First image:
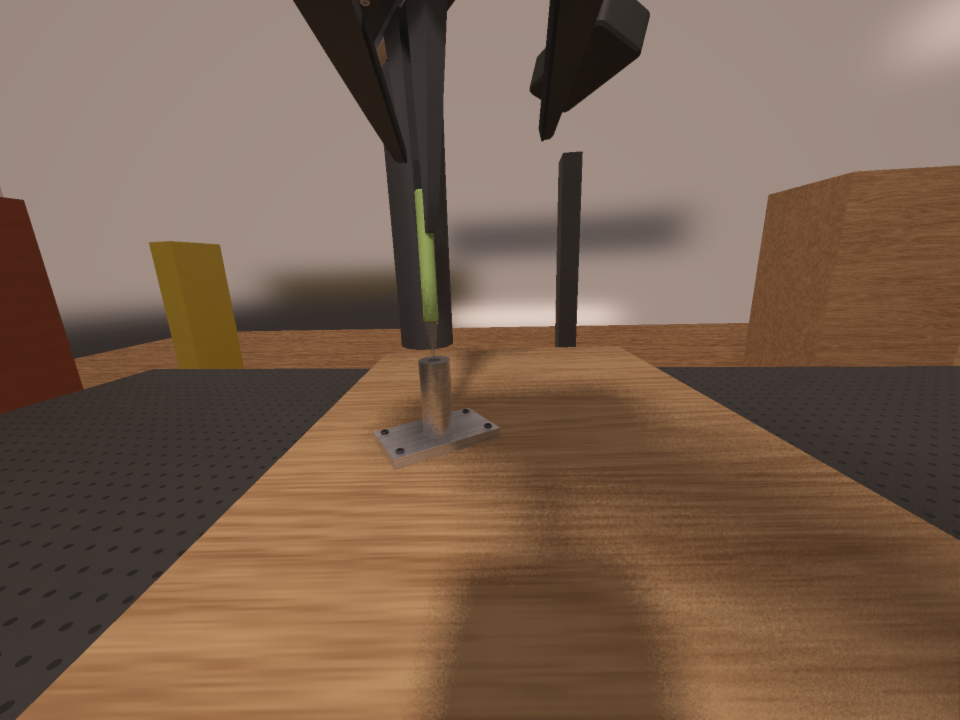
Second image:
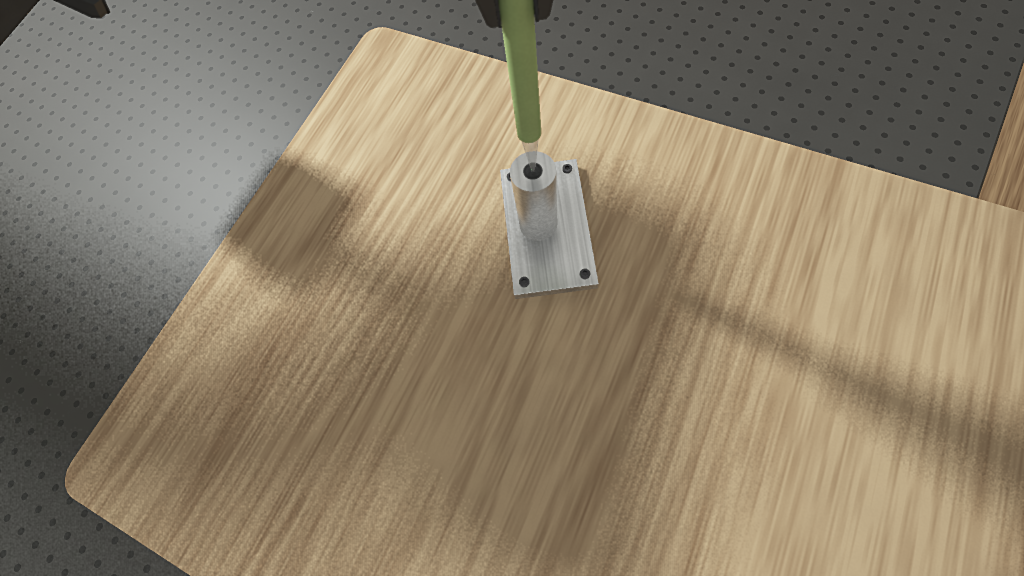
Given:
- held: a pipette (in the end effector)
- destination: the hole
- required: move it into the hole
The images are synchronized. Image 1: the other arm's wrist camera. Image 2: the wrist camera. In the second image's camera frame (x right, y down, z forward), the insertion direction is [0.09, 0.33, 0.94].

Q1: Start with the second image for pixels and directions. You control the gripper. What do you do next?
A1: It's lined up and straight, so guide it straight in.
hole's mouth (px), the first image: [434, 359]
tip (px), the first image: [433, 359]
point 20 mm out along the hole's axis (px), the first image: [432, 325]
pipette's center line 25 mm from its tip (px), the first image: [430, 317]
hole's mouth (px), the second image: [532, 171]
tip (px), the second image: [533, 170]
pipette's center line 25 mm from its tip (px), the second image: [528, 129]
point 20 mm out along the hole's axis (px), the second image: [529, 139]
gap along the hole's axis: 0.2 mm
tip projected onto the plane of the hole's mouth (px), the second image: [533, 170]
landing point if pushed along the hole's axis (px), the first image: [433, 359]
